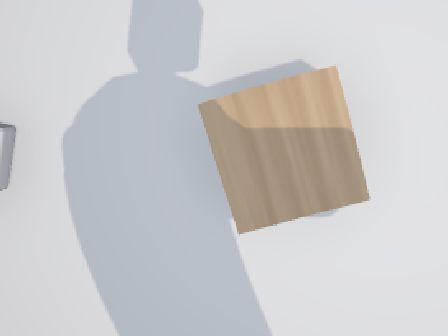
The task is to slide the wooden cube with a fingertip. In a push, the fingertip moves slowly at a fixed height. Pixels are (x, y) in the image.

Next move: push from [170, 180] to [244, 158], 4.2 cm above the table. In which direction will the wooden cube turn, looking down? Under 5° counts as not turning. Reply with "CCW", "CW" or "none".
none

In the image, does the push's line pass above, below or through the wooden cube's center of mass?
Through it

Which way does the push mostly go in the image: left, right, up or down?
right
